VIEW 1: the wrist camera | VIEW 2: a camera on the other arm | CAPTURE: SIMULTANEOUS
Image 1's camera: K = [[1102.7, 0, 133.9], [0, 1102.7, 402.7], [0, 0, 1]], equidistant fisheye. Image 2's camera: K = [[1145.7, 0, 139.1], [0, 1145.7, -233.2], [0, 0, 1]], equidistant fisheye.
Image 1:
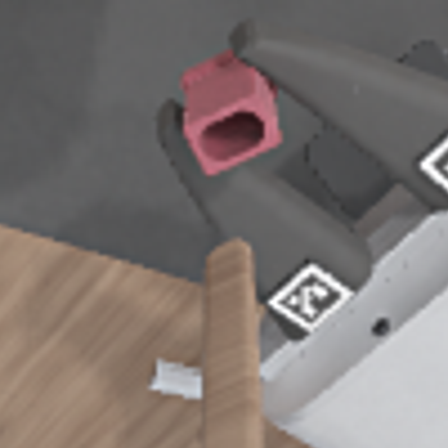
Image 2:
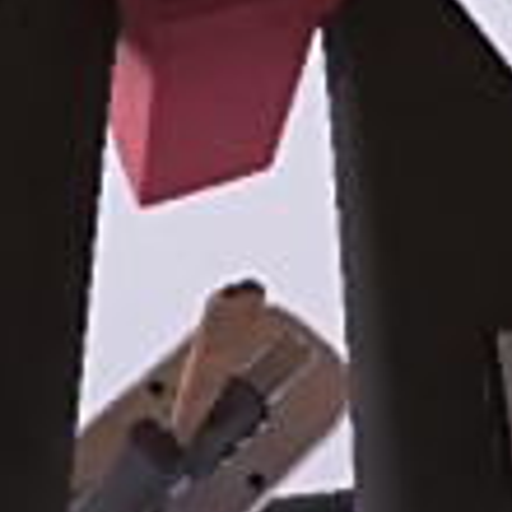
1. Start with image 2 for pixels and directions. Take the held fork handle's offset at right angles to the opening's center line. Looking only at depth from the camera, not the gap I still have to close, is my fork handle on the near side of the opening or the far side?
It's on the near side.

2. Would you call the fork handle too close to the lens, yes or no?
Yes

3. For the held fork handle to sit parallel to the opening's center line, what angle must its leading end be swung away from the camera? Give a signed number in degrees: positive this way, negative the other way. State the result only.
0

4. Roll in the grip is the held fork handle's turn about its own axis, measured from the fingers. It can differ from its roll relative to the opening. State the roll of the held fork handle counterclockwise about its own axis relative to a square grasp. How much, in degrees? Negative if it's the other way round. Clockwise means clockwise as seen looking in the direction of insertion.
26

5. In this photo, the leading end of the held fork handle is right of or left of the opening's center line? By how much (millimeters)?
Right, 11 mm
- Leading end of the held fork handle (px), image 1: (228, 248)
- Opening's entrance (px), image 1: (232, 136)
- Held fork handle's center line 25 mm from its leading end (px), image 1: (229, 310)
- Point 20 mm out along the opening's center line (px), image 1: (233, 168)
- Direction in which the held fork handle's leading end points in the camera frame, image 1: [0.07, -0.51, 0.86]
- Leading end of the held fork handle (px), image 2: (240, 288)
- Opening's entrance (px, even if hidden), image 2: (190, 149)
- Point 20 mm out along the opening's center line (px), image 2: (177, 213)
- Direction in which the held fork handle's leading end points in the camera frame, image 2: [0.04, -0.70, -0.71]
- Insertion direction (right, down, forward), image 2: [0.04, -0.70, -0.71]
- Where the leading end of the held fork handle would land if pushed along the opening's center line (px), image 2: (271, 206)
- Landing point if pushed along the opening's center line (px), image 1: (226, 191)

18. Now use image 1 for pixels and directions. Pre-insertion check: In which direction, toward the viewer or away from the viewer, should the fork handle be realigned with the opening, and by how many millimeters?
Toward the viewer, 12 mm

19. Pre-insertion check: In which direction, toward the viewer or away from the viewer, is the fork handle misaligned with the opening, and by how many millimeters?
Away from the viewer, 12 mm
